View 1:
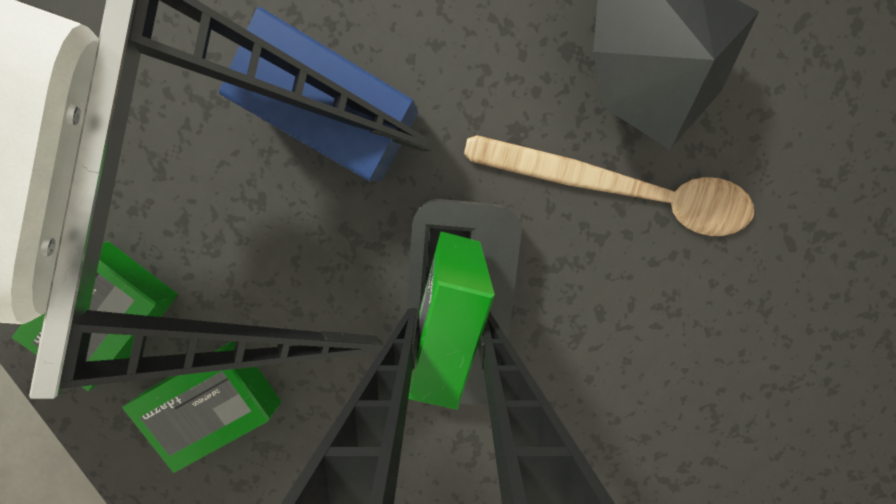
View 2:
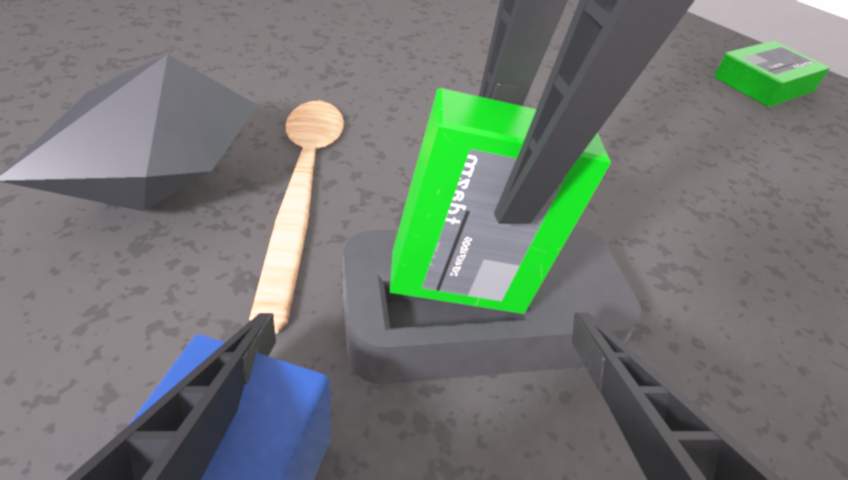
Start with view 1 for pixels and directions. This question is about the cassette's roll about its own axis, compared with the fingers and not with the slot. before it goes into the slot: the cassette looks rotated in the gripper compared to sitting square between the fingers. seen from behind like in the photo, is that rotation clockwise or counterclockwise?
clockwise
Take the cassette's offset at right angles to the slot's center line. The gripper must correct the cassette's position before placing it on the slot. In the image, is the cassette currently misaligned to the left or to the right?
To the right
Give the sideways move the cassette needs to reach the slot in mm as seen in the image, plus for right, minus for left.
-0.6 mm
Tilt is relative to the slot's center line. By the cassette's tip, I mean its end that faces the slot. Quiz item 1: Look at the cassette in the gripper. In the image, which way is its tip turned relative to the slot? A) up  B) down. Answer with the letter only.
A
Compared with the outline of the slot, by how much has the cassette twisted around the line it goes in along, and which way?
Clockwise, 10°.
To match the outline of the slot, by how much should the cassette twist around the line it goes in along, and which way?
Anticlockwise, 10°.
